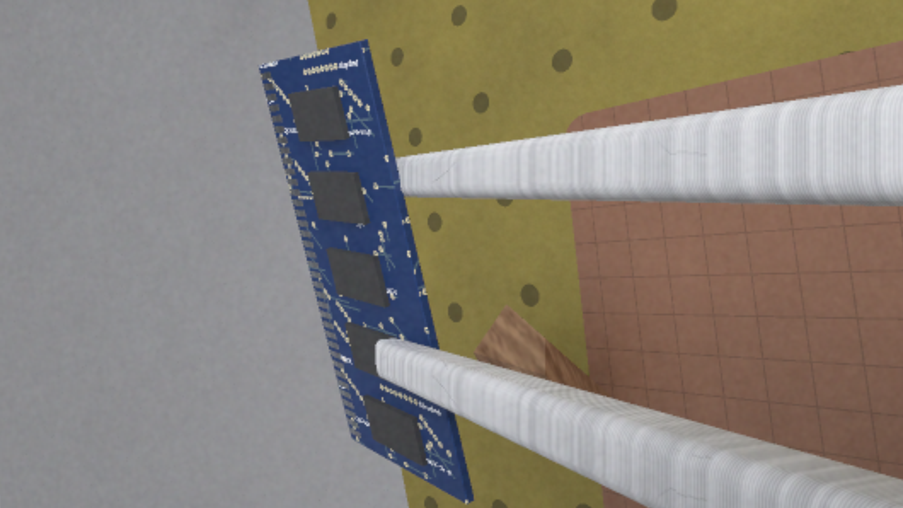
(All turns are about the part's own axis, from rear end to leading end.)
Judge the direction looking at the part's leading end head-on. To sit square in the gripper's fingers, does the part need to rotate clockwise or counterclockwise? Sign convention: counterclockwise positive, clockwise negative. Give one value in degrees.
16.7
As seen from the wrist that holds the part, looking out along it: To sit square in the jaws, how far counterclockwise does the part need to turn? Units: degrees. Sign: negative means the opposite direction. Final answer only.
-16.7
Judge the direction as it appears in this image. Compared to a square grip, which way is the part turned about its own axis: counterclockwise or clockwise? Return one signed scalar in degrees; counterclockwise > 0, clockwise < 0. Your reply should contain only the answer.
16.7
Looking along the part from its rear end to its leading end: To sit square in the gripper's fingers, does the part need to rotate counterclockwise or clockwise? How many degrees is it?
16.7 deg clockwise
